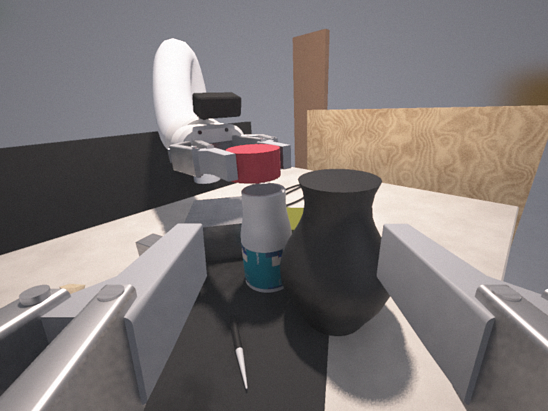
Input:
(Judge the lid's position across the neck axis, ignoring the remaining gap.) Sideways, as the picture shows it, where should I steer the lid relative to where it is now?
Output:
Further right
